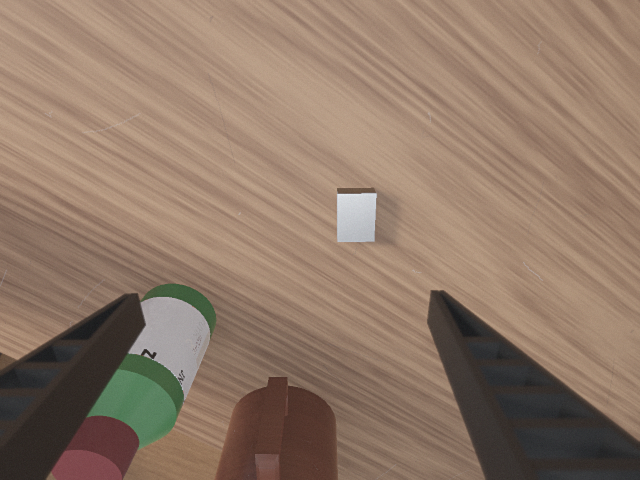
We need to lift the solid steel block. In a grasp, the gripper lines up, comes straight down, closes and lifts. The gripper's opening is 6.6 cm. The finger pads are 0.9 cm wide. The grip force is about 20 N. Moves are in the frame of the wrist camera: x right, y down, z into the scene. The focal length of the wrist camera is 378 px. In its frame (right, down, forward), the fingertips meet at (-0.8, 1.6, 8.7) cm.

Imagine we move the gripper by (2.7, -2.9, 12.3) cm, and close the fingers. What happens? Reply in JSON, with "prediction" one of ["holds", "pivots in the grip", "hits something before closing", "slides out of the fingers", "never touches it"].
{"prediction": "holds"}

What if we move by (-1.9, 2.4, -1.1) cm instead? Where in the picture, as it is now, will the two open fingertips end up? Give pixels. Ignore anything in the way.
(21, 438) and (348, 437)

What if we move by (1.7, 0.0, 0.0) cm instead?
(216, 309) and (504, 306)

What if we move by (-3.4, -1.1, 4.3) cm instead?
(103, 254) and (294, 252)

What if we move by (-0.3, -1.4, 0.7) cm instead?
(144, 247) and (409, 243)
